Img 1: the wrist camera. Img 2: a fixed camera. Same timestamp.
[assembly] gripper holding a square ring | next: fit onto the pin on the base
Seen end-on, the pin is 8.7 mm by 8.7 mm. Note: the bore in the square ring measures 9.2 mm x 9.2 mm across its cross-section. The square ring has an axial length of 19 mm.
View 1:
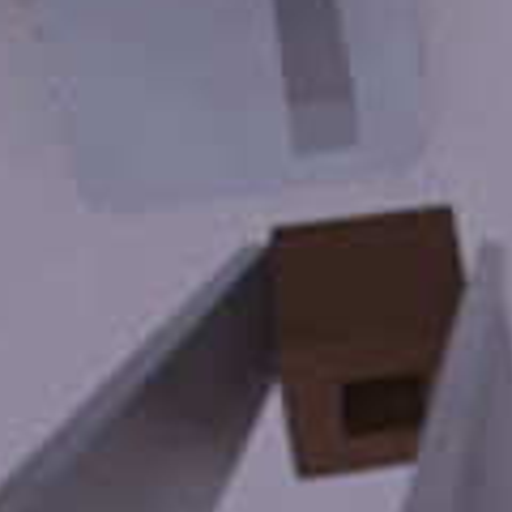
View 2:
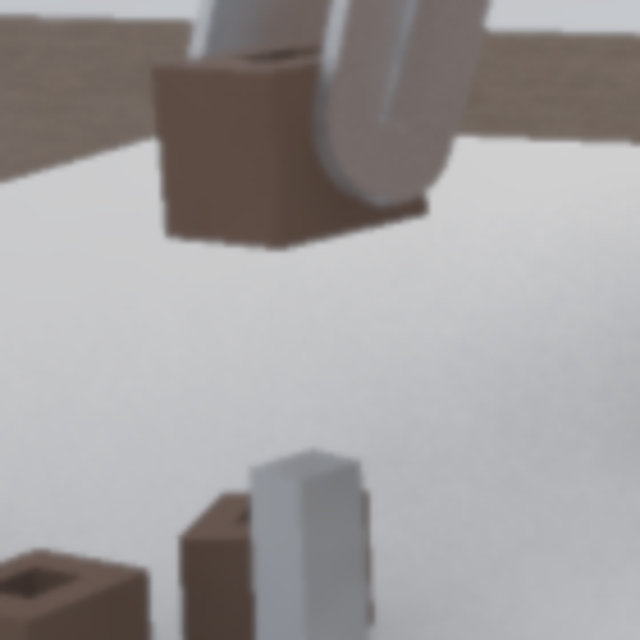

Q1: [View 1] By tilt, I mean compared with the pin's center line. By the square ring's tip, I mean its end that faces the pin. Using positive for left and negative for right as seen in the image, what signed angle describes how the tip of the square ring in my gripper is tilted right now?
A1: -3°

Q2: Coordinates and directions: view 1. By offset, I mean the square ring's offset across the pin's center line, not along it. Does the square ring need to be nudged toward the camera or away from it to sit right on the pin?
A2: Toward it

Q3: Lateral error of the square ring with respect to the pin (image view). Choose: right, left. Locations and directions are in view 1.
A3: Right
